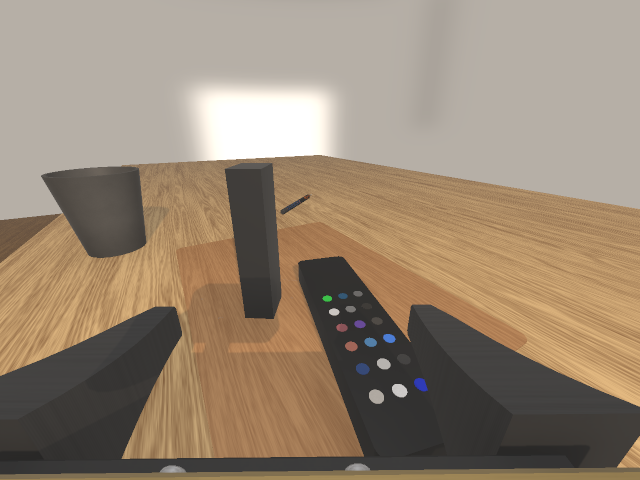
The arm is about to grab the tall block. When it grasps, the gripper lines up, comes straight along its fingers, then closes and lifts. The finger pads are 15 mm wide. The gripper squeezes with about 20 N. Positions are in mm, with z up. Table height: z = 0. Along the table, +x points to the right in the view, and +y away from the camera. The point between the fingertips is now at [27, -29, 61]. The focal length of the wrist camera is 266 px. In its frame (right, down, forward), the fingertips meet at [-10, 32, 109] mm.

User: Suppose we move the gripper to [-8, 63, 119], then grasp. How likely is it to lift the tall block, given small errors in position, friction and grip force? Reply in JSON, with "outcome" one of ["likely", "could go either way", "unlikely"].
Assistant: {"outcome": "could go either way"}
